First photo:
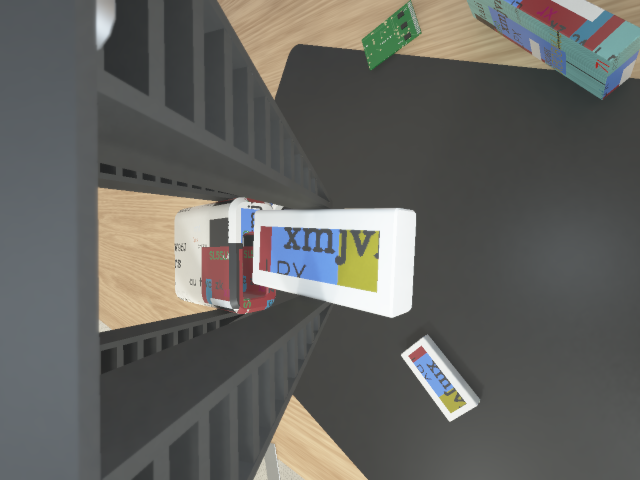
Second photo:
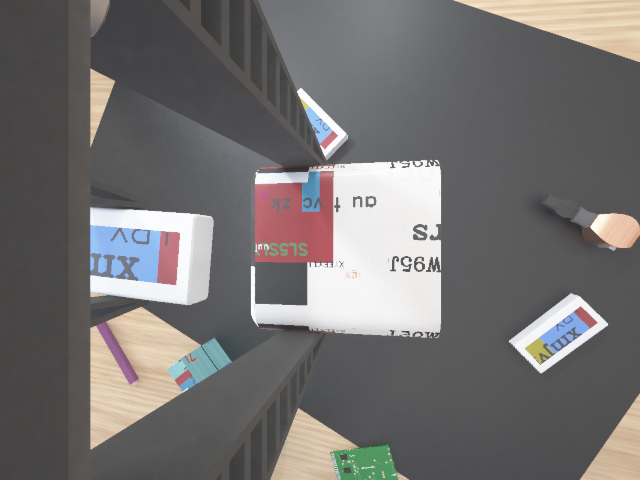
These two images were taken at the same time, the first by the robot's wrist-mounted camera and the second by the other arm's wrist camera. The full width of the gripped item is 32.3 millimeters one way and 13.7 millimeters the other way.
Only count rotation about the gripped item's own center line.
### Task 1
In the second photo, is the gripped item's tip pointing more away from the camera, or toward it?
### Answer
Toward
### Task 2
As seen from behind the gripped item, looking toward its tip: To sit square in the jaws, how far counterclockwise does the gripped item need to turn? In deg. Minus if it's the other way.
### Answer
0.0
